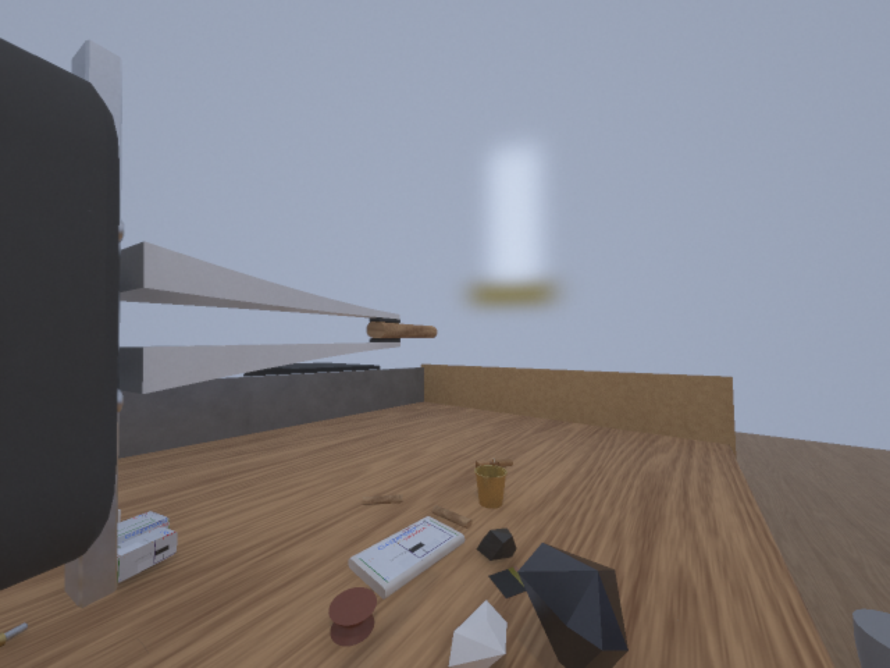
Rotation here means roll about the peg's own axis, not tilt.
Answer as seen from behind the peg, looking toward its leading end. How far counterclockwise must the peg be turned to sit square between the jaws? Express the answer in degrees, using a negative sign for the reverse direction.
5
